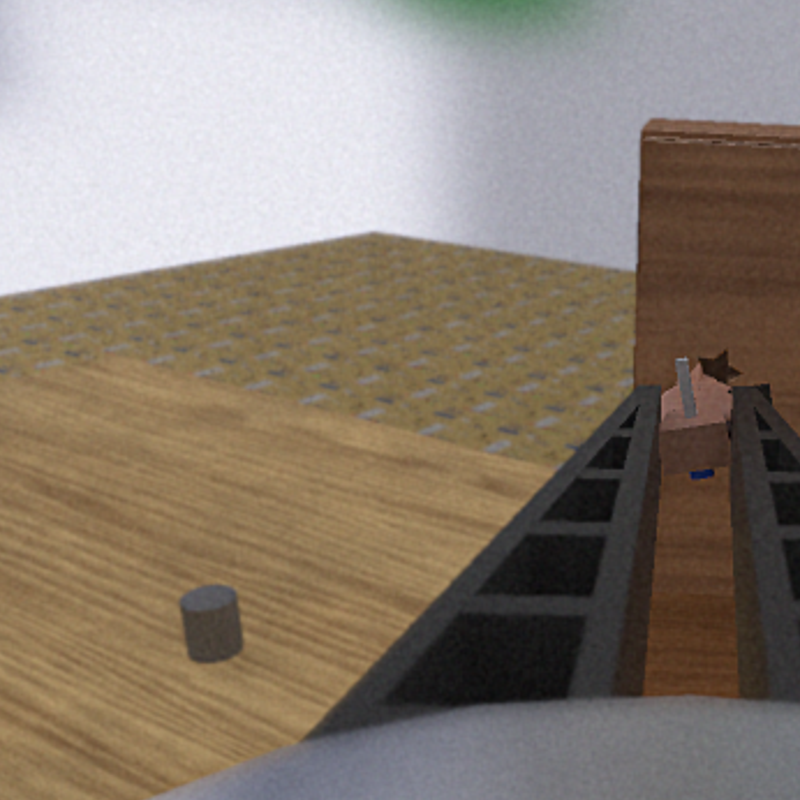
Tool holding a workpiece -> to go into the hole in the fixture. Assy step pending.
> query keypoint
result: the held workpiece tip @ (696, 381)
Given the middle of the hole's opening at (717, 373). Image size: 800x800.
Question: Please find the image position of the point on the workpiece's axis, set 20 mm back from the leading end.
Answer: (695, 416)
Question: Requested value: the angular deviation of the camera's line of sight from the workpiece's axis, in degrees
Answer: 18
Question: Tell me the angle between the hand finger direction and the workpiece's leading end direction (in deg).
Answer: 0
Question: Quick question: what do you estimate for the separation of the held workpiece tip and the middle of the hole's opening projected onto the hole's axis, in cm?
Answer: 0.68
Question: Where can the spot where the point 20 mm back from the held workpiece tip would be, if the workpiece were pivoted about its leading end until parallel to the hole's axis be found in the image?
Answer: (695, 416)
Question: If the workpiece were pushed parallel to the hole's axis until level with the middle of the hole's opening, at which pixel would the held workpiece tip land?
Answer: (696, 371)
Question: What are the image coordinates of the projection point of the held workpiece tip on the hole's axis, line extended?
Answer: (717, 383)
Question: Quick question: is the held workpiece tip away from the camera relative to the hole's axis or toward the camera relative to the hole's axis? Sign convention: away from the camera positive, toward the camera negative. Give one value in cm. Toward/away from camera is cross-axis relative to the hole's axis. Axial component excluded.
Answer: -0.04
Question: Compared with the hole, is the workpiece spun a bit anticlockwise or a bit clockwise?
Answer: anticlockwise
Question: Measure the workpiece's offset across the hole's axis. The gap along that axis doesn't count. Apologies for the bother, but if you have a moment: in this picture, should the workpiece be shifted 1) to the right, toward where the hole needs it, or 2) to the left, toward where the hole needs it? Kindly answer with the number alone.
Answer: 1
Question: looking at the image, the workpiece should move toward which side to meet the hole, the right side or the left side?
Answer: the right side
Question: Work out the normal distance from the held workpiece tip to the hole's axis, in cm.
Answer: 0.43
